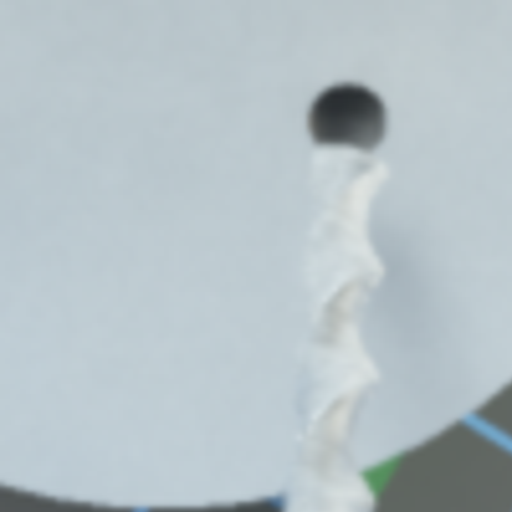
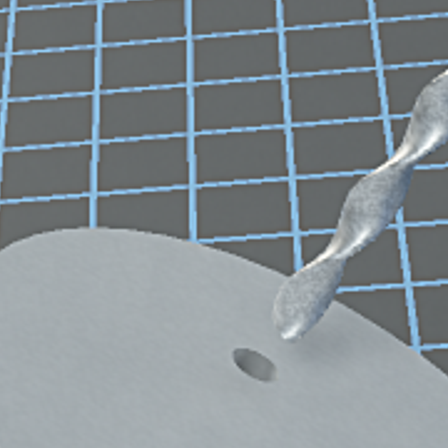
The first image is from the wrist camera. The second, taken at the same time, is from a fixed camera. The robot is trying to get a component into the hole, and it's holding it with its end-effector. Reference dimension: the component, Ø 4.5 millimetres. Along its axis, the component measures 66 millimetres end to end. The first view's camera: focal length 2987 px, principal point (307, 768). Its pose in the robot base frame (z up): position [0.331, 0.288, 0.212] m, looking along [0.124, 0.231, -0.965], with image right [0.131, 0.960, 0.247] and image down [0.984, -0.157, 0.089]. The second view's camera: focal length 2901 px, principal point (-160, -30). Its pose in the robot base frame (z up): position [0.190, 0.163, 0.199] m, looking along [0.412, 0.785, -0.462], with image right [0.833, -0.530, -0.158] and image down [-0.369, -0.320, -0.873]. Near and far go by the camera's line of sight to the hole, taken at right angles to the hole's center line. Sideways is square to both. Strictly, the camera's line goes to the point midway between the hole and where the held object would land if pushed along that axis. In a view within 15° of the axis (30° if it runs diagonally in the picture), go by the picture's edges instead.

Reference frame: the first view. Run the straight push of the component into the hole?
Not yet. Tilt the component's tail end 2 degrees to the right and 5 degrees toward the viewer, pivoting on its leading end. Shift the component 0.8 mm toward the viewer. Then push it straight in.
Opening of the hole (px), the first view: (347, 121)
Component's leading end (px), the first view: (350, 163)
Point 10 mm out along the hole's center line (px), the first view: (349, 190)
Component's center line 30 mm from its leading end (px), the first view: (332, 449)
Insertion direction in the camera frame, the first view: [0.00, -0.56, 0.83]
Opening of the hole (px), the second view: (255, 365)
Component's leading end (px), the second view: (283, 326)
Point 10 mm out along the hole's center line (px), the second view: (306, 279)
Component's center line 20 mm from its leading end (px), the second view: (406, 157)
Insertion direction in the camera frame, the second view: [-0.39, 0.82, 0.43]
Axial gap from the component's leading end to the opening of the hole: 4.4 mm
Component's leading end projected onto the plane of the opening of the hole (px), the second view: (261, 364)
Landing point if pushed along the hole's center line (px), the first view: (349, 133)
